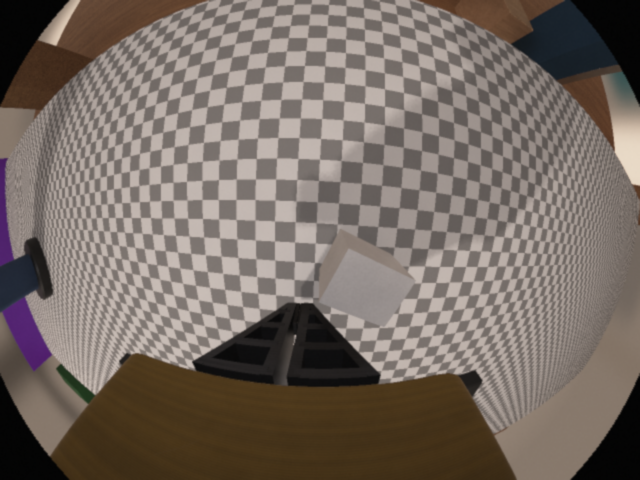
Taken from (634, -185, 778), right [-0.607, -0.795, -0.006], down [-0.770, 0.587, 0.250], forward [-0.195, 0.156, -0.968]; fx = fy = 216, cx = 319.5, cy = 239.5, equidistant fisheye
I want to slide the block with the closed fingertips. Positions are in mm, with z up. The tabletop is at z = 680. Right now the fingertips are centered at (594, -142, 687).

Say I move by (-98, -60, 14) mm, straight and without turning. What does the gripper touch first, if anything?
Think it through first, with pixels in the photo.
Path of the gripper's tip: (300, 308) to (471, 360)
Height above the table: 7 mm to 20 mm
Nothing is in the way.
Answer: Nothing
